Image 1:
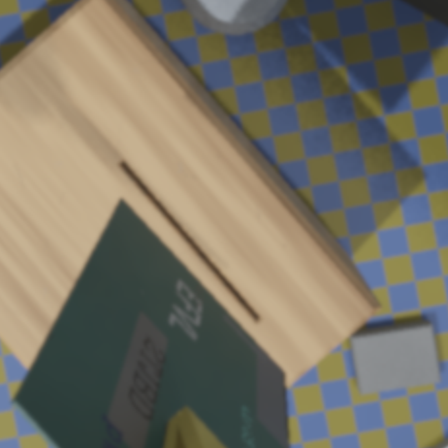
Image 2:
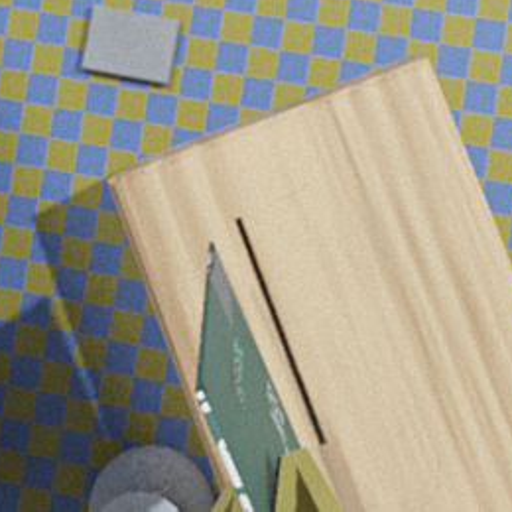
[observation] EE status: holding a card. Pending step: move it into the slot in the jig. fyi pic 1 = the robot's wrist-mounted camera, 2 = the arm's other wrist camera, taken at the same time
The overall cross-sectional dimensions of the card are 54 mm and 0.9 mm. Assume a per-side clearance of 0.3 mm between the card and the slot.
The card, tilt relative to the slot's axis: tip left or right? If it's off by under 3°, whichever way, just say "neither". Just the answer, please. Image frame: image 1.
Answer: right

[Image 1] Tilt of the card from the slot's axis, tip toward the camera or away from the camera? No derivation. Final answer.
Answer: toward

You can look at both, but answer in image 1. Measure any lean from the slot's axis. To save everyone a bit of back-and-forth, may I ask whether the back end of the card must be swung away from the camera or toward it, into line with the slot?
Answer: Toward

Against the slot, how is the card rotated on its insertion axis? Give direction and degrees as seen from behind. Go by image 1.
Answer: Anticlockwise 2°

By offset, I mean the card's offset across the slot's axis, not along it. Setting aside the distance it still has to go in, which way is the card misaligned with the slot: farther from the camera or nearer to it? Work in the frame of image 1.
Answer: Farther

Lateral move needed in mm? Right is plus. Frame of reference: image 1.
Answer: -2 mm

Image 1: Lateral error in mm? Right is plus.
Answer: 2 mm

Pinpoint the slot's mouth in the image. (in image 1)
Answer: (190,241)

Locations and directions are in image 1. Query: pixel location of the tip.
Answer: (201,284)

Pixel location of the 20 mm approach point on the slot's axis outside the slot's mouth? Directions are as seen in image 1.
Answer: (191,267)

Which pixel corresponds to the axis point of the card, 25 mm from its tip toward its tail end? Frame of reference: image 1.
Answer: (193,335)

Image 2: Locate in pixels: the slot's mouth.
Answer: (279,331)

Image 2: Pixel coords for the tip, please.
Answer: (264,365)

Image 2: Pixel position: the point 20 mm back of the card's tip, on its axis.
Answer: (268,401)

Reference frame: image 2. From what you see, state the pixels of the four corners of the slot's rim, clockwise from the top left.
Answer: (235,223), (241,221), (324,441), (318,443)

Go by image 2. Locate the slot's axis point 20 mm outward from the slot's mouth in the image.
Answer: (274,359)

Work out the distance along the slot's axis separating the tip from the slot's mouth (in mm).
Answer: 28 mm

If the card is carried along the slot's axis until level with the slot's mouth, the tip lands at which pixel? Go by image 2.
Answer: (272,323)

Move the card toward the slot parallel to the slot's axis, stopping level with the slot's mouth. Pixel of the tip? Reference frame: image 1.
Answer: (198,245)

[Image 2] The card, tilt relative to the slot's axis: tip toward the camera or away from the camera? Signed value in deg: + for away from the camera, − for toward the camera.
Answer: 2
